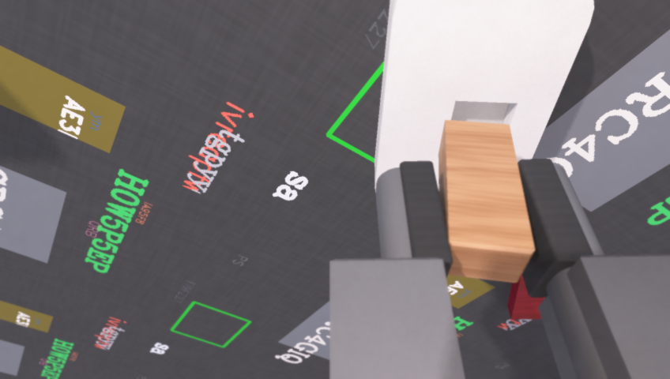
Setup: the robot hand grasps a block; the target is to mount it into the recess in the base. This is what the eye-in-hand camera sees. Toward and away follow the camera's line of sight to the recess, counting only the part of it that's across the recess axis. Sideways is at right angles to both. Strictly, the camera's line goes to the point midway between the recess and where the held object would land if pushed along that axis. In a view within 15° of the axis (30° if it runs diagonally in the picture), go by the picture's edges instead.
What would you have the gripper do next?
Swing the block's tail end 6° right, pivoting on its tip. Move the block 0.0036 m right and 0.0037 m to the far side. Then slide it straight in.
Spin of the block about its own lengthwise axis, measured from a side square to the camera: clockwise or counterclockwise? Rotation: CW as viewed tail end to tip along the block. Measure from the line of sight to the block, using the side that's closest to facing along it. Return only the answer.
clockwise
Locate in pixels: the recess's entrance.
(480, 121)
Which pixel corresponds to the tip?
(472, 138)
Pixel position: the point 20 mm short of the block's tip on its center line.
(477, 191)
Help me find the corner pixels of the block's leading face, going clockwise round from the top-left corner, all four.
(447, 120), (505, 124), (495, 155), (440, 150)
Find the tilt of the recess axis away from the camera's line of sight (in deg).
37
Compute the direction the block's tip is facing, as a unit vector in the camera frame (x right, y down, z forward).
[0.16, -0.72, 0.68]
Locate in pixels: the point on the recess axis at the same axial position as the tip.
(488, 143)
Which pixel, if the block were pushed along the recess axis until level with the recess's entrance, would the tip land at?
(465, 115)
